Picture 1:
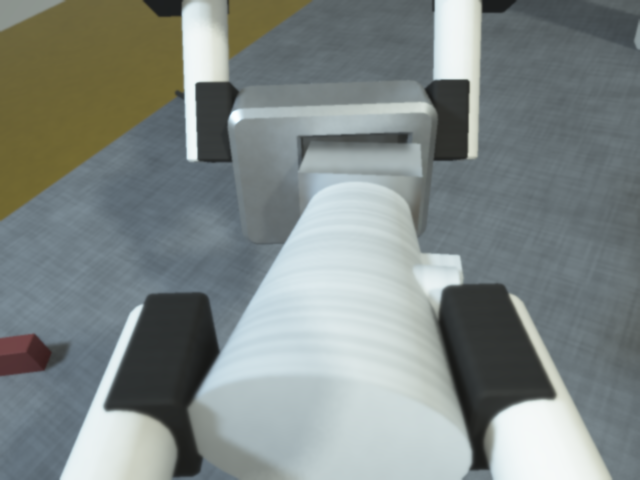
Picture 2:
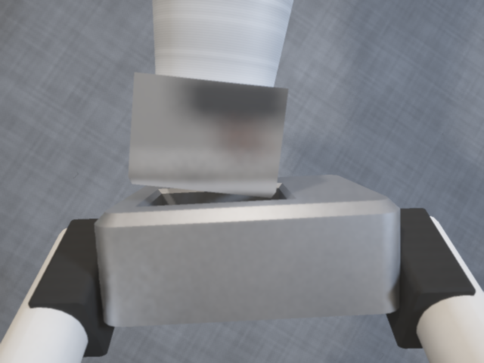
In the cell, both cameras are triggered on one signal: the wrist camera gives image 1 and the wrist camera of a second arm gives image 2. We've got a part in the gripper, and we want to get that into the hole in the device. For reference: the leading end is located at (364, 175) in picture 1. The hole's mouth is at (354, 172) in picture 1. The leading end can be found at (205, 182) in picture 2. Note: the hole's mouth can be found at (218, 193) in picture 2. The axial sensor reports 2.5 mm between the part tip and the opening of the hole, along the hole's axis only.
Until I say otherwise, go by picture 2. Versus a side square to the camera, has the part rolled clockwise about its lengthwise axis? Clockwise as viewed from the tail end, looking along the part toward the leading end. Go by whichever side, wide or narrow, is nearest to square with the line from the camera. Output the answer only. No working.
Yes
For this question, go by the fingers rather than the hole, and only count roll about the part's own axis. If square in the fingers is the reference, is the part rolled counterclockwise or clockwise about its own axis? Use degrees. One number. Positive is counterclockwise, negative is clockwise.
0
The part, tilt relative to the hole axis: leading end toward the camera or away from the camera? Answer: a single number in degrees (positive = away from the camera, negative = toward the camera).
3
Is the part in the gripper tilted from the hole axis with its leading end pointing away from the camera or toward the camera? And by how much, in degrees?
3 degrees away
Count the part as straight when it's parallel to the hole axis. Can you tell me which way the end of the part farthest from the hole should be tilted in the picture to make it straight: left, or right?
Left
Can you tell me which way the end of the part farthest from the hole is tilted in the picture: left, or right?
Right
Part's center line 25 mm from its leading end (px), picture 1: (356, 223)
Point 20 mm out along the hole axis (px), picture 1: (359, 211)
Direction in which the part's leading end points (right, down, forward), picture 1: [0.15, -0.53, 0.84]
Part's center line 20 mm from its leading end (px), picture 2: (214, 85)
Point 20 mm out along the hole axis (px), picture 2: (212, 97)
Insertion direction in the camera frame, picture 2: [0.05, 0.99, 0.12]
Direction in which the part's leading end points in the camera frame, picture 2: [-0.10, 0.98, 0.16]
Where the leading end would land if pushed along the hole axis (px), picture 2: (206, 194)
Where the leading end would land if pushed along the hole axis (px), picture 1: (363, 171)
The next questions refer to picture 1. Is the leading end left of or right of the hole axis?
Right
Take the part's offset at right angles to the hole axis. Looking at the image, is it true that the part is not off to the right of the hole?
No
